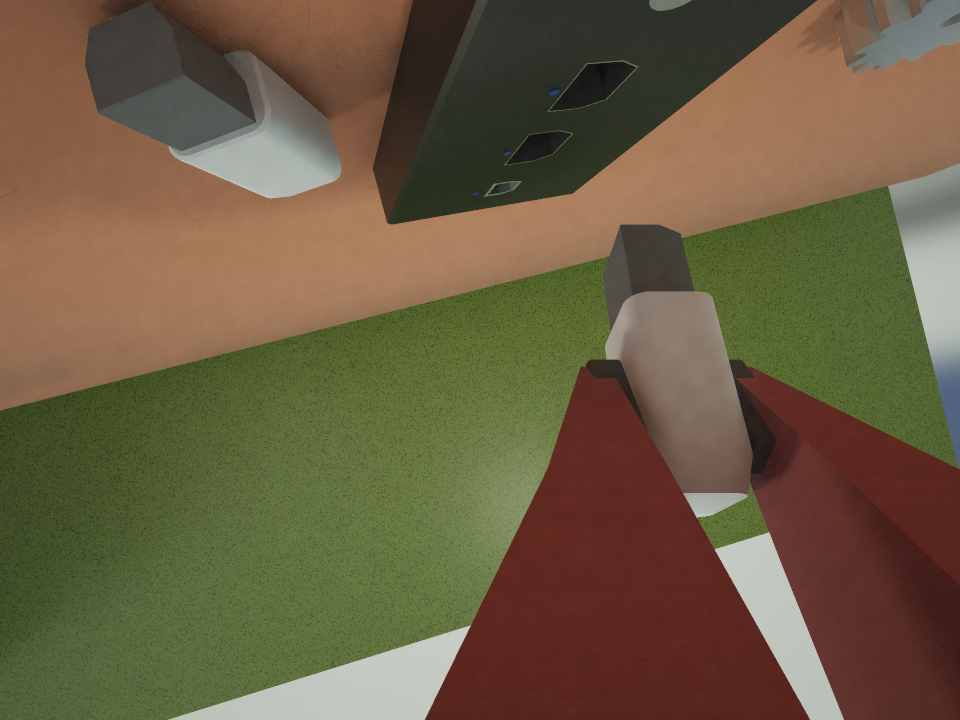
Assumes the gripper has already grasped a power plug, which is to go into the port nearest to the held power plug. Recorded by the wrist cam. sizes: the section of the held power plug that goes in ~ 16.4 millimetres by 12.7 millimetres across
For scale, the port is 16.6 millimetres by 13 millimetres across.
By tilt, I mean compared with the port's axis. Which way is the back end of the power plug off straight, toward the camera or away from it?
Toward the camera, by 32°.

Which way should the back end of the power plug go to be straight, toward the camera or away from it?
Away from the camera, by 32°.

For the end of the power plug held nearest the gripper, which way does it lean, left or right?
left

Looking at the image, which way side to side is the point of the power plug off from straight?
Right

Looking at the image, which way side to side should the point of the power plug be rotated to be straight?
Left

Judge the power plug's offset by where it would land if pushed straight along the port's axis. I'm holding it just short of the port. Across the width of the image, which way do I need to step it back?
To the left.

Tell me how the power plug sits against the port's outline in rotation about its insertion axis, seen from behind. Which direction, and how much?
Counterclockwise, 14 degrees

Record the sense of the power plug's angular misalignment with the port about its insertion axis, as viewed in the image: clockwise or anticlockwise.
anticlockwise

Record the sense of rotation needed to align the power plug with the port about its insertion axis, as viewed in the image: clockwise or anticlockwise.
clockwise

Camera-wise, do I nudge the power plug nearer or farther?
nearer

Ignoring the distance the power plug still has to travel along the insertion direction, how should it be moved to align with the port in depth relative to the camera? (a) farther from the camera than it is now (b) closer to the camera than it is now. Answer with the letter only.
b

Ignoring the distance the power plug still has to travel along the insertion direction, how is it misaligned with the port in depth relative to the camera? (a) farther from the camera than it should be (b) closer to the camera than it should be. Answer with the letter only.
a
